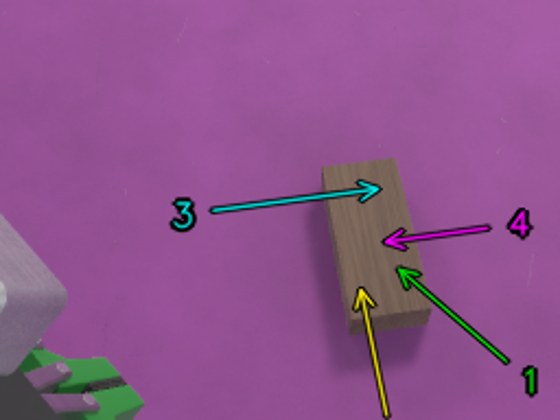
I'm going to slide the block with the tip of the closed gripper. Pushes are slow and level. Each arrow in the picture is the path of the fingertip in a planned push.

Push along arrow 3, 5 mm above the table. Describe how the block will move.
It slides, and turns clockwise by about 40° (seen from above).

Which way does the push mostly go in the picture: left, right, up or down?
right

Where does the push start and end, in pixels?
From (212, 210) to (377, 189)
